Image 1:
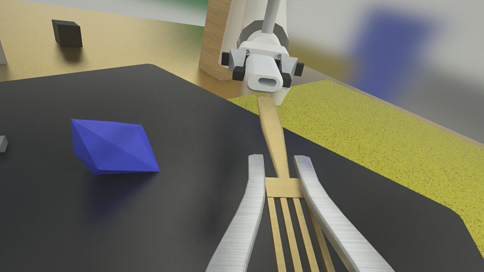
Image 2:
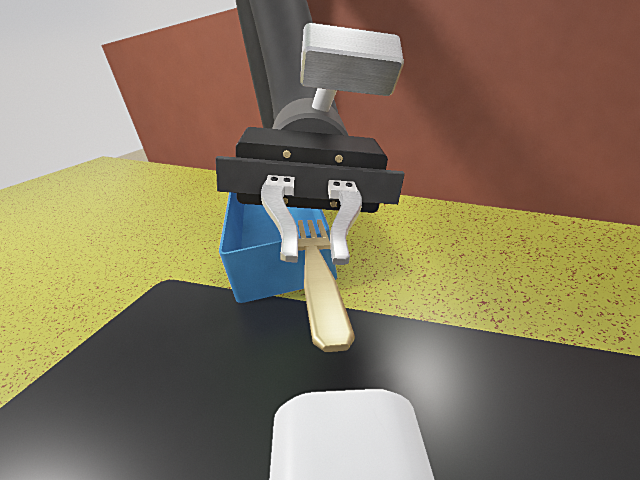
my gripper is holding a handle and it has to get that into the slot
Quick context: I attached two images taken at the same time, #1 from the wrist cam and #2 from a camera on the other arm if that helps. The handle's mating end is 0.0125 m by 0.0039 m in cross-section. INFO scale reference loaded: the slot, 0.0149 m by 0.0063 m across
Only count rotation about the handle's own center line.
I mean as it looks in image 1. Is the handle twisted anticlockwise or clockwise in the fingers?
Clockwise

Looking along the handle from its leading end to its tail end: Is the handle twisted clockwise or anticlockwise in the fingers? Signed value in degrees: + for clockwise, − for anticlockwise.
-5

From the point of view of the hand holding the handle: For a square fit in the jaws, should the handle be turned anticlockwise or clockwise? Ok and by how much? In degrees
5 deg anticlockwise
